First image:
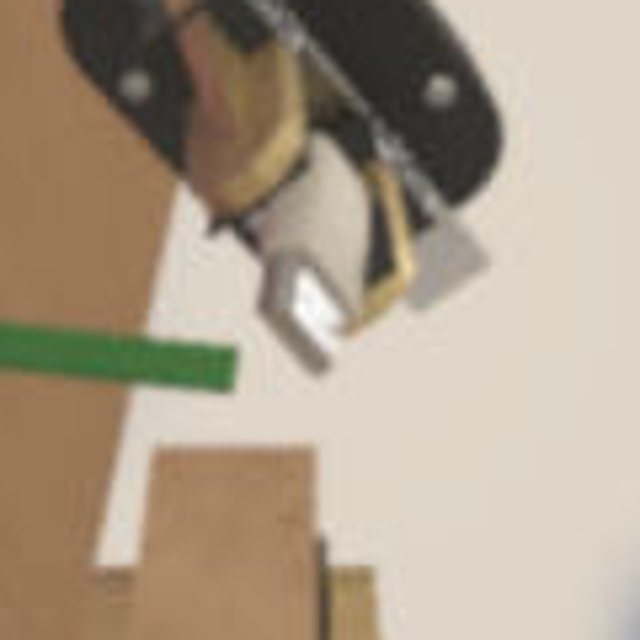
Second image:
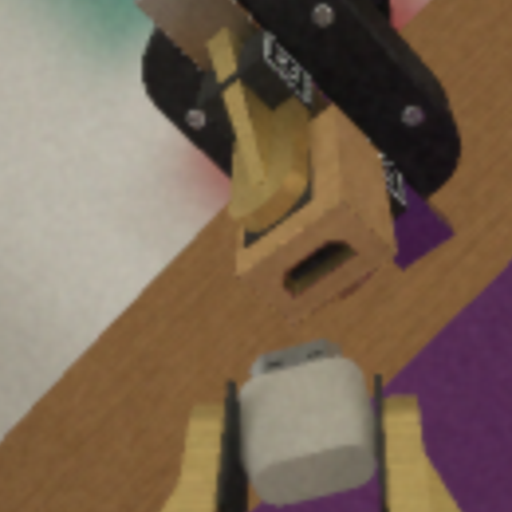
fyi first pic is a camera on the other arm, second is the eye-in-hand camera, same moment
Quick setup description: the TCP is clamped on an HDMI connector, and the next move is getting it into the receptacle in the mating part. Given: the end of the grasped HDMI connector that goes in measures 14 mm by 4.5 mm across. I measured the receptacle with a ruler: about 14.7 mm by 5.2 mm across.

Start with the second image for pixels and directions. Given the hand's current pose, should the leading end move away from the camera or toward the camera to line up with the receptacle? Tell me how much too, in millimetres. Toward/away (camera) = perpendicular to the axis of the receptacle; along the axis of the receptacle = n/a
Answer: away, 4.5 mm
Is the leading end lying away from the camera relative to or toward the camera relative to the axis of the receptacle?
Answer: toward
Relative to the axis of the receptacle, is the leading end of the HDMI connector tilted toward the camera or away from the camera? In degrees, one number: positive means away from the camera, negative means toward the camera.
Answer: 13.3
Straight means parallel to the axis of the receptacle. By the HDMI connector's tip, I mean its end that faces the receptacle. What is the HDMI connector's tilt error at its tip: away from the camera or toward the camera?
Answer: The tip is off by 13.3° away from the camera.
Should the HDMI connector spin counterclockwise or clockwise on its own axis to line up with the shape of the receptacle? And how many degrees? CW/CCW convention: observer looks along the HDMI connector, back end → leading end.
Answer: counterclockwise, 27.5°
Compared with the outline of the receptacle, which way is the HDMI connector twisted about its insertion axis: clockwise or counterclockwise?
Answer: It's twisted clockwise.
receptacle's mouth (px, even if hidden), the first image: (242, 529)
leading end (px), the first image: (299, 343)
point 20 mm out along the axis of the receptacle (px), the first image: (249, 399)
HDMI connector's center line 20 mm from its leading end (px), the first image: (318, 225)
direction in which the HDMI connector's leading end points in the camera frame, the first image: [-0.12, 0.74, -0.66]
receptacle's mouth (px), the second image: (315, 266)
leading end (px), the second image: (295, 358)
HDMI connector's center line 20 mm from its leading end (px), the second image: (307, 430)
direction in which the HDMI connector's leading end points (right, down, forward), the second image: [-0.13, -0.31, 0.94]
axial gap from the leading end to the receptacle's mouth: 29.9 mm
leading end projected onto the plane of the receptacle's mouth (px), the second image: (295, 246)
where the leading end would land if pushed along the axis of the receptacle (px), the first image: (297, 527)
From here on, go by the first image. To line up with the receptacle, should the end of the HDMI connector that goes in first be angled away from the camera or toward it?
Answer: toward
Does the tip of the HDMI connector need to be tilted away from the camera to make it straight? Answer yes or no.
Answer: no
